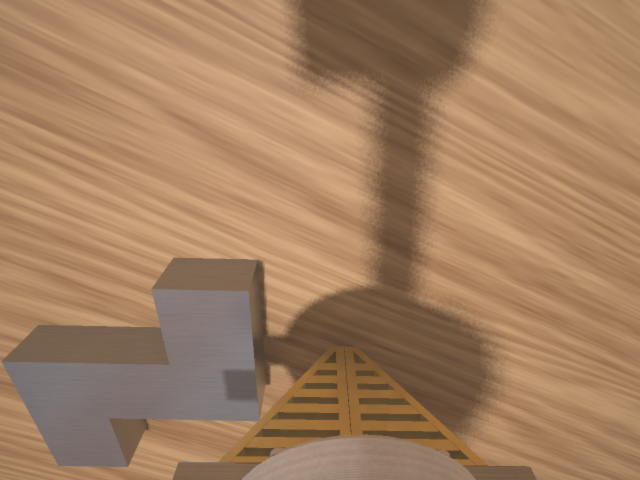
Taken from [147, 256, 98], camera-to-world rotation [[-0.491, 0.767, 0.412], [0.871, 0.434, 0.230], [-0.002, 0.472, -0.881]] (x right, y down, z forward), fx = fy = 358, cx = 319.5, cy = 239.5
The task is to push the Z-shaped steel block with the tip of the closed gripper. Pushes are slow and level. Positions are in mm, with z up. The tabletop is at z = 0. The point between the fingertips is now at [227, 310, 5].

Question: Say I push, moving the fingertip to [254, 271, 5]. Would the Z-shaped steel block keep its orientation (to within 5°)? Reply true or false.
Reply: true

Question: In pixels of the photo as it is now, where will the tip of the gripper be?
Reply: [212, 360]

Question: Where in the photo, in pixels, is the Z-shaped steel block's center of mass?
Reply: [148, 372]
